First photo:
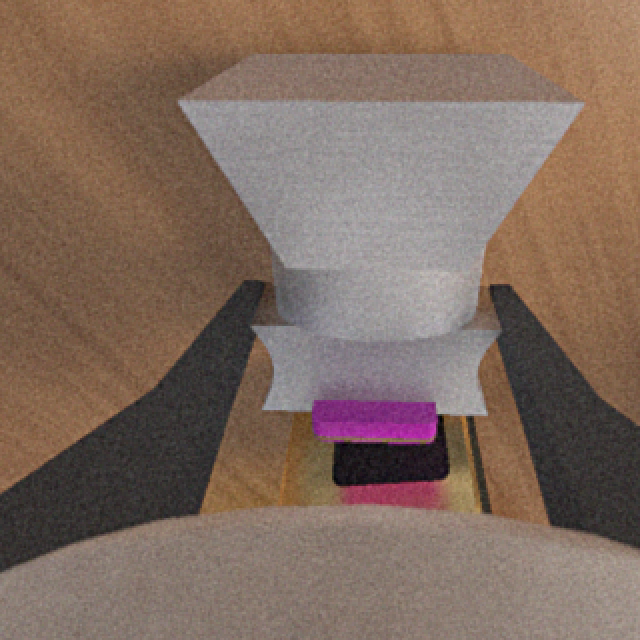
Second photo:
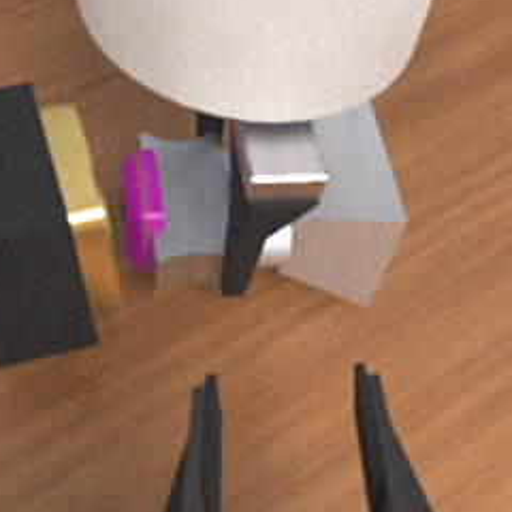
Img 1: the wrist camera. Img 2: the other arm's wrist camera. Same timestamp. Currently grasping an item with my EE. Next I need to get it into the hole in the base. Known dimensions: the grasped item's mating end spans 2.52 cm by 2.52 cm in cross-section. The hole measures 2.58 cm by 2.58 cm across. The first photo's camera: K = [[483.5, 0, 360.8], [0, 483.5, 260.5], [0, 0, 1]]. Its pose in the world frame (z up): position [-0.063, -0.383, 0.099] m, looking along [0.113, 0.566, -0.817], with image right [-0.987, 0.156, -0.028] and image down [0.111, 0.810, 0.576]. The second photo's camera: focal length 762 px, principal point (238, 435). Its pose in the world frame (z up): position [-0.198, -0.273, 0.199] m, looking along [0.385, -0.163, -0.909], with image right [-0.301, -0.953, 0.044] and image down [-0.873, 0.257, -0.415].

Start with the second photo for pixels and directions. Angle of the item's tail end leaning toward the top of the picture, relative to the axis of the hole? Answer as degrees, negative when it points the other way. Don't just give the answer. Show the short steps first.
Tip at (124, 213)
50 mm back along its center line: (294, 206)
If it were straight, that would be at (289, 177)
The difference has a component of 29.0 px toward the bottom of the picture
At about 3.53 px/mm, that's 29.0 / 3.53 = 8.2 mm
Its tail end leans asin(8.2 / 50) = 9° that way, so its tip points toward the top of the picture
Answer: -9

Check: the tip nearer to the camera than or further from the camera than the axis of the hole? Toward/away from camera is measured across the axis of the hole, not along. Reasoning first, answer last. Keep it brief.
The second photo: tip at (124, 213), hole at (102, 220)
The first photo: tip at (374, 407), hole at (389, 431)
Let g be the gap along the axis, d the offset away from the second photo's camera, and s the offset downward in the second photo
s ≈ -0.8 mm
In the second photo it looks 6.5 mm out along the axis: 1.0 g - 0.06 d = 6.5
In the first photo it looks 5.7 mm out along the axis: 0.59 g + 0.69 d + 0.43 s = 5.7
Solving: g = 6.7 mm, d = 3.0 mm
Answer: further

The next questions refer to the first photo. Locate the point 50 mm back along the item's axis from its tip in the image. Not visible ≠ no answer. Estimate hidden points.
(377, 208)

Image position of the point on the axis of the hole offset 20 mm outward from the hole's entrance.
(377, 373)

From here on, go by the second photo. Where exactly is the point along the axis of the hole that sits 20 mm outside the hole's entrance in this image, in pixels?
(171, 206)

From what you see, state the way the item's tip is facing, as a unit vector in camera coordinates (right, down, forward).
[-0.98, 0.09, -0.17]

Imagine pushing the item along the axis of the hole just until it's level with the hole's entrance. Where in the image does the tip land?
(101, 218)

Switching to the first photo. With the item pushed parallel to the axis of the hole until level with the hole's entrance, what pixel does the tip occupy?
(378, 425)
